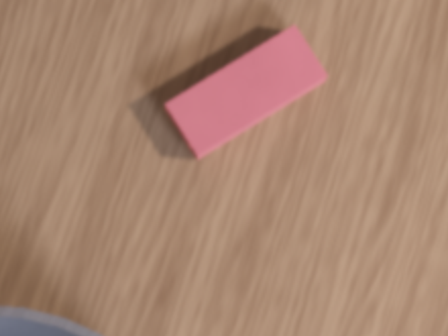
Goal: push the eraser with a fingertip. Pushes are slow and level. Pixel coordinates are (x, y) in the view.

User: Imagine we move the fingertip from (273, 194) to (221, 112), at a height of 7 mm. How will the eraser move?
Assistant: It slides, and turns clockwise by about 30° (seen from above).
